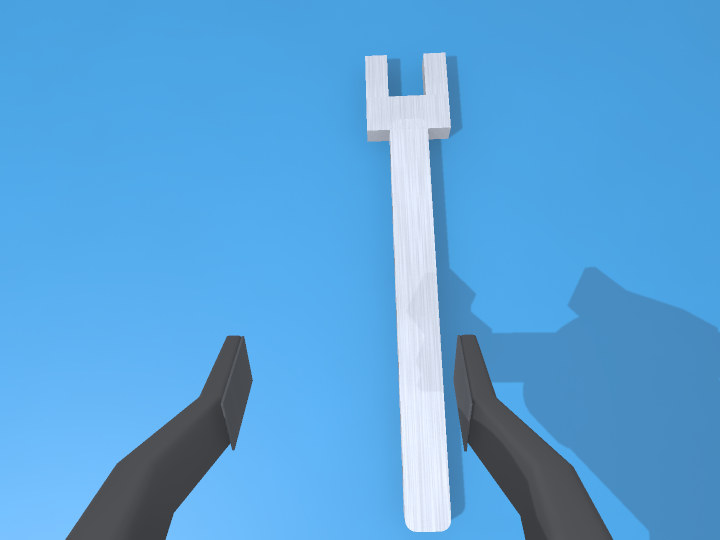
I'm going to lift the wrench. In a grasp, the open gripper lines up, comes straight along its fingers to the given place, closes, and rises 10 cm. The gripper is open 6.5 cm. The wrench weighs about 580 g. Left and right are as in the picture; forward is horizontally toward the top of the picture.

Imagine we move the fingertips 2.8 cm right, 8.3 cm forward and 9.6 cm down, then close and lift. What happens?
It's held firmly, and lifts cleanly.
